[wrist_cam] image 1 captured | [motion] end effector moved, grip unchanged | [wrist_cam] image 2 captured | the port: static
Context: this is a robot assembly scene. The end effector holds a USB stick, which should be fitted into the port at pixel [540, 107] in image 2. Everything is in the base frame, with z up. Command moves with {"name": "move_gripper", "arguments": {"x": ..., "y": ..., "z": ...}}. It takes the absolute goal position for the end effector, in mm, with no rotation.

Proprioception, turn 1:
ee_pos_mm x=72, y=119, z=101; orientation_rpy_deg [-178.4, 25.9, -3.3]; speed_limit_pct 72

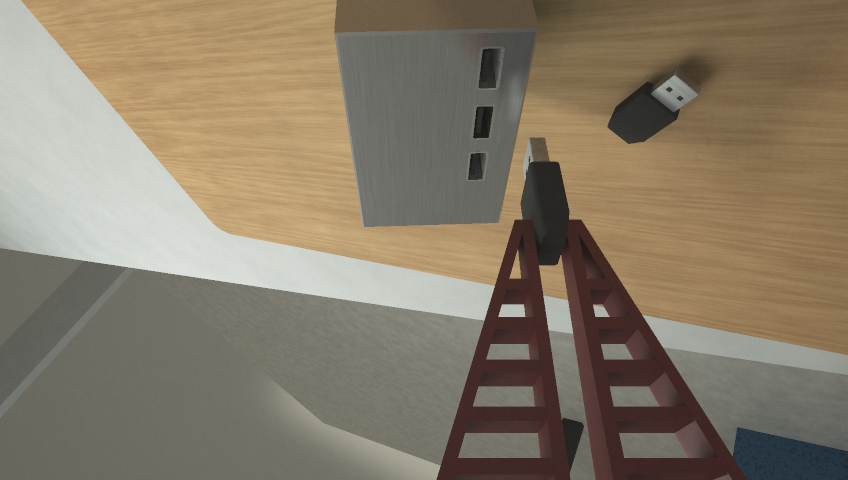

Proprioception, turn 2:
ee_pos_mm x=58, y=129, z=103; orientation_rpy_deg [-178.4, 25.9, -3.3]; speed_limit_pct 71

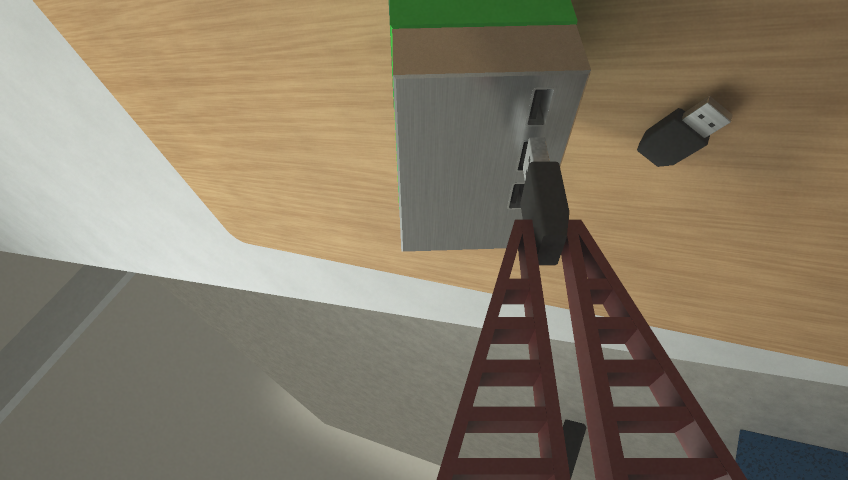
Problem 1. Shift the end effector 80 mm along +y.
{"name": "move_gripper", "arguments": {"x": 58, "y": 209, "z": 103}}

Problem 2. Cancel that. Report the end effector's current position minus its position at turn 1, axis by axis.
x=-14, y=10, z=2

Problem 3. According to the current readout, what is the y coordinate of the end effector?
129
